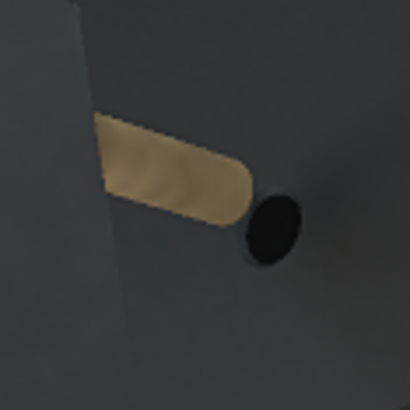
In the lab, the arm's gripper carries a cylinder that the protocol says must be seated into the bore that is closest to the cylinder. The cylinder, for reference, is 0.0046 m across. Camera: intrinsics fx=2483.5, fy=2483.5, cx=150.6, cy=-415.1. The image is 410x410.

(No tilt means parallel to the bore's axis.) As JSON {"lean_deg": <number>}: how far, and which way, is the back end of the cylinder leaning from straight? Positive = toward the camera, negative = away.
{"lean_deg": 11}
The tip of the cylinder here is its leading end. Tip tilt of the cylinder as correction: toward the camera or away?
As correction, the tip should be tilted 11° toward the camera.
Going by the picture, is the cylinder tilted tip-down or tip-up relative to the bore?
tip-up
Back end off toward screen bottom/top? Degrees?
Toward screen bottom, 5°
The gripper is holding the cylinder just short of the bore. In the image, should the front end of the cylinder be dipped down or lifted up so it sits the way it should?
down
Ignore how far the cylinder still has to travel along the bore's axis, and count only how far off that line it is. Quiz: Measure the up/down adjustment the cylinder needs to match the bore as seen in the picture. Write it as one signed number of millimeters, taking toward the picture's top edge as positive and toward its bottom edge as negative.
-0.8 mm
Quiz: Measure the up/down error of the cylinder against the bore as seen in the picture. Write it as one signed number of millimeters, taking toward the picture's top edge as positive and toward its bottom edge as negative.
+0.8 mm
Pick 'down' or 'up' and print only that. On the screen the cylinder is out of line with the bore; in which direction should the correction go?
down
